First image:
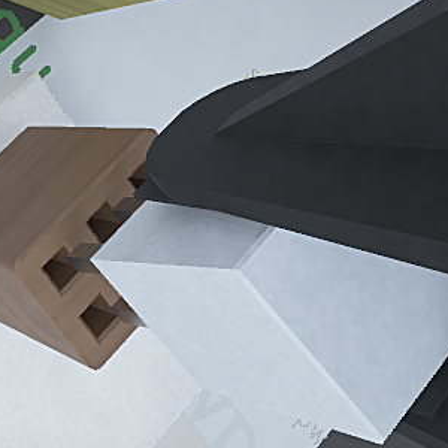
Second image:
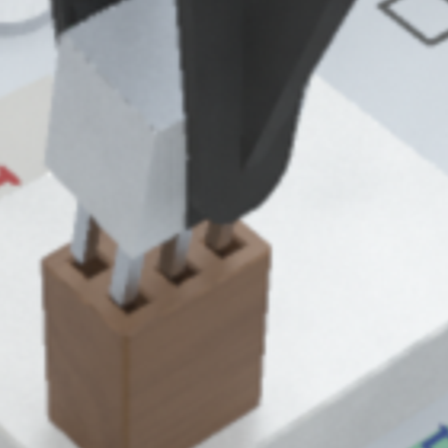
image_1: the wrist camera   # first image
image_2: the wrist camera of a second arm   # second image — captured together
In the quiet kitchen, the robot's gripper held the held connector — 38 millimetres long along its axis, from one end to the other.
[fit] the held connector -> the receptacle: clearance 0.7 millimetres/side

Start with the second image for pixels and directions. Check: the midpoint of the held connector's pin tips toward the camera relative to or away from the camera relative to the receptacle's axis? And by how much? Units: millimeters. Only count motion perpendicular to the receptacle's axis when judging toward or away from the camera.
1.7 mm toward

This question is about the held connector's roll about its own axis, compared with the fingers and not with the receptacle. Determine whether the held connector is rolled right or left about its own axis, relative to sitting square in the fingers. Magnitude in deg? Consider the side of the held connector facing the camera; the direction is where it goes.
0°

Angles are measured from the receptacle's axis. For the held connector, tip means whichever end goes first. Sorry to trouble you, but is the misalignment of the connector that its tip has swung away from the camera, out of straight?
Yes

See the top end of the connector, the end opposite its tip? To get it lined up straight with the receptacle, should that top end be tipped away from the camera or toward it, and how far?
Away from the camera, 8 degrees.
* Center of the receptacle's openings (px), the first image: (125, 247)
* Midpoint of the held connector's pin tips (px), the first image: (144, 236)
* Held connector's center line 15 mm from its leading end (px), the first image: (221, 237)
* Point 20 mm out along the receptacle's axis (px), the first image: (247, 277)
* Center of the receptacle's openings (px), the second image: (157, 252)
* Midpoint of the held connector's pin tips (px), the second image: (150, 246)
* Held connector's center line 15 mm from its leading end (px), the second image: (166, 169)
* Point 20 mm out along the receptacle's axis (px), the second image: (159, 132)
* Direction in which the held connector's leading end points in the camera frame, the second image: [-0.18, 0.43, 0.88]
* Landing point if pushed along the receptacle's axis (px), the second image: (150, 261)
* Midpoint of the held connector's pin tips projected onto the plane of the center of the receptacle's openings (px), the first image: (131, 233)

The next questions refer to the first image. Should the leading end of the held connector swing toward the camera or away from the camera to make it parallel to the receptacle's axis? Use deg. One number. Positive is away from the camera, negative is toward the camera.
-8

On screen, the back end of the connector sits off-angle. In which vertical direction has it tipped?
Up

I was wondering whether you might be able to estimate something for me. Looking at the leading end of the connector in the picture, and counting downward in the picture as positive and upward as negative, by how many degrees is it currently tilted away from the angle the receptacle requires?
+6°
